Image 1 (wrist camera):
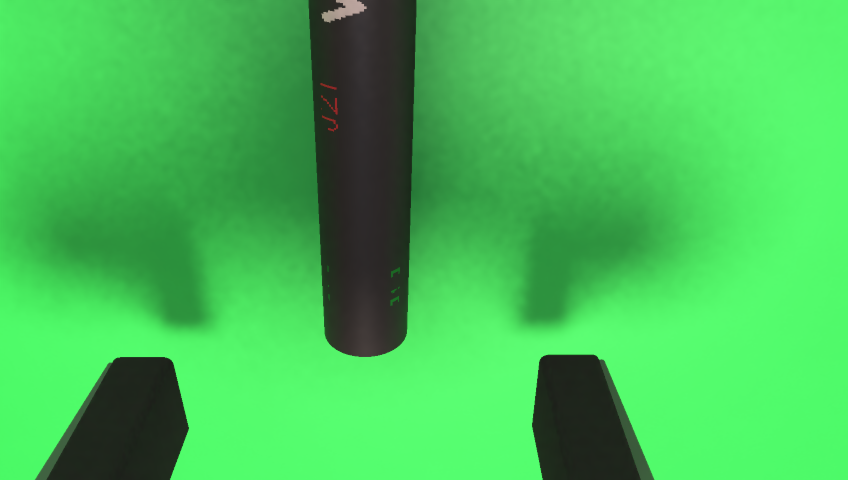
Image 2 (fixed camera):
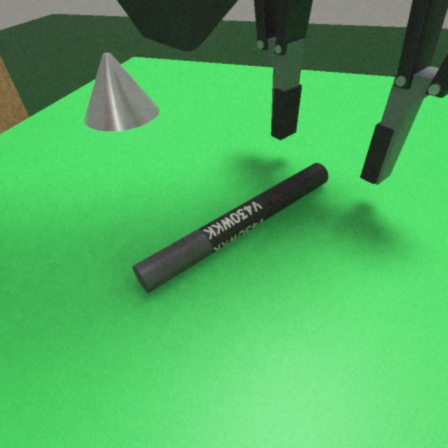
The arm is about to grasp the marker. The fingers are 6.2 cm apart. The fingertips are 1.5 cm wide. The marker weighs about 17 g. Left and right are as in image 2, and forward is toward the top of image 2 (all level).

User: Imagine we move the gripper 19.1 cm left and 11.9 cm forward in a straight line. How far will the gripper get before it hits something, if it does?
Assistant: About 15.0 cm
